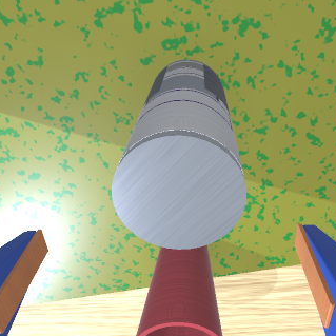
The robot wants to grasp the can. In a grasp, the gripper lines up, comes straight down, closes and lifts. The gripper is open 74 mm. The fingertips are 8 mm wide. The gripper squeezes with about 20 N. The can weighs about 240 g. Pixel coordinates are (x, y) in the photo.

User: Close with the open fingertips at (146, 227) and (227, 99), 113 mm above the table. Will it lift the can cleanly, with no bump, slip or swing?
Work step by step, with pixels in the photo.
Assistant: Way in: clear.
The fingers overlap it by 21 mm from their tips.
Width at the pads: 52 mm
Once gripped, the pads press on it head-on.
Weight: about 240 g
Center of mass: (184, 133), 0 mm horizontally from the middle of where it's gripped
The pads can hold that.
Answer: Yes.
